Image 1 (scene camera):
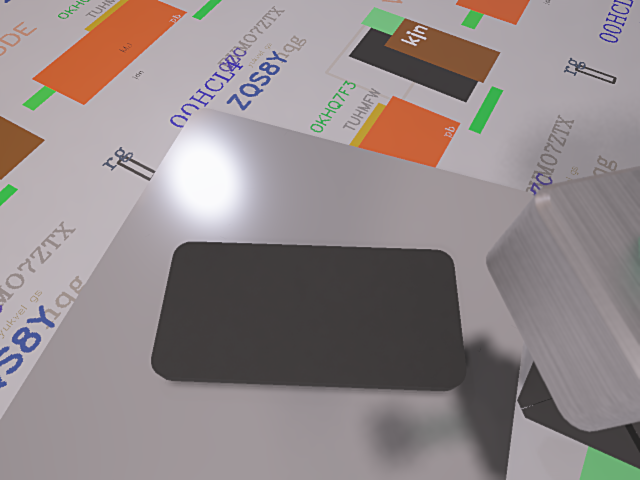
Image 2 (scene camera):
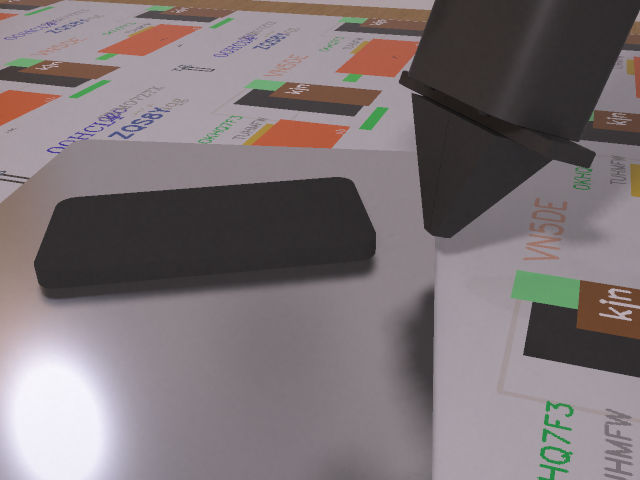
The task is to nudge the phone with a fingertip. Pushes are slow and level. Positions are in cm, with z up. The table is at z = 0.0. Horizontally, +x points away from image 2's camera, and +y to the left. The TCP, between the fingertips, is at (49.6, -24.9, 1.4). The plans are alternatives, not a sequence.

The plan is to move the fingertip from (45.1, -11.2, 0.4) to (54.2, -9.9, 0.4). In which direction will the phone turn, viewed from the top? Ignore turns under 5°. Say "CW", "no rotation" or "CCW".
CW

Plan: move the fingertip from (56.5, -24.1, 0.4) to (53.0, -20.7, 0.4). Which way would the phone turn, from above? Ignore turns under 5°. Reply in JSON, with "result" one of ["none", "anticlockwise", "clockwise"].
{"result": "clockwise"}

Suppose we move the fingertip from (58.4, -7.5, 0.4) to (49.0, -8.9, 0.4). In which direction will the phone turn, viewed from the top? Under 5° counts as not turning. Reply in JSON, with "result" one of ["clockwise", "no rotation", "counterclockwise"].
{"result": "counterclockwise"}

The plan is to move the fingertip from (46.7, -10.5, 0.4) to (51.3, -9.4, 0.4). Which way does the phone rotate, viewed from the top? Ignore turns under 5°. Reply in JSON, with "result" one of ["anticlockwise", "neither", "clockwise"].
{"result": "clockwise"}

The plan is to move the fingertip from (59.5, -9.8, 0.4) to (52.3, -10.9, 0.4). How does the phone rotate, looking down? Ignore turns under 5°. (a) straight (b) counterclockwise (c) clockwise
b

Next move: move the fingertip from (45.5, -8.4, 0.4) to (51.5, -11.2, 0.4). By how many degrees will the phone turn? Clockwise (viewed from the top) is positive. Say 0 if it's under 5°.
24

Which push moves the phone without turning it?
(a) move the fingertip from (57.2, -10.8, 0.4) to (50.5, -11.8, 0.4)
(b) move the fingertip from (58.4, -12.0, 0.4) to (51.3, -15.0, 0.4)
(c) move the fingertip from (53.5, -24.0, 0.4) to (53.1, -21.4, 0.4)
(c)

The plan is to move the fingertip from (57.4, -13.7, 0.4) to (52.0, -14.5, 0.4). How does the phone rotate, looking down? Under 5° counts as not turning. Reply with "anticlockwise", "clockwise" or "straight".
anticlockwise

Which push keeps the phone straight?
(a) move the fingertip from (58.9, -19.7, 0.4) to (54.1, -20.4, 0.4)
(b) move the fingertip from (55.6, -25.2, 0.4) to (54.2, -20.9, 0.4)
(b)
